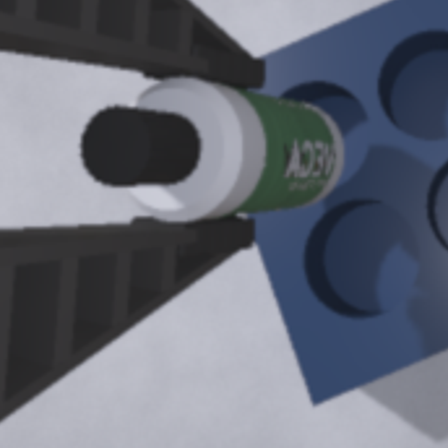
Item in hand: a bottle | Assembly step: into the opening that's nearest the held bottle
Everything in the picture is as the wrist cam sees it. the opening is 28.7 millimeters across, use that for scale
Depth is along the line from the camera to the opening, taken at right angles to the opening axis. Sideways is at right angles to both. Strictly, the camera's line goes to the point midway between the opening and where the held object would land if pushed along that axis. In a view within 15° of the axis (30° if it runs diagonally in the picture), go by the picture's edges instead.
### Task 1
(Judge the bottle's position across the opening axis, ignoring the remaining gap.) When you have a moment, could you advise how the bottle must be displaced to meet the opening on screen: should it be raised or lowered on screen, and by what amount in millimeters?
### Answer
Raised, 6 mm
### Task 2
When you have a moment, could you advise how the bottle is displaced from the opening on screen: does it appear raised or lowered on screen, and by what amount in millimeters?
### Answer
Lowered, 6 mm
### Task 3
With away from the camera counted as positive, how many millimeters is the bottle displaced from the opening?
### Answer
-4 mm
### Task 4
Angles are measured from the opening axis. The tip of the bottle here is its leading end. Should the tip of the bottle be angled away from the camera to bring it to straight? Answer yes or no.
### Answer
yes
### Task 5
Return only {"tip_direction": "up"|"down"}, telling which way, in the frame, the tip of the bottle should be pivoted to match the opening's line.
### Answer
{"tip_direction": "down"}
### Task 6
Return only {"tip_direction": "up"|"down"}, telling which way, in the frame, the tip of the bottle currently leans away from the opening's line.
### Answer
{"tip_direction": "up"}
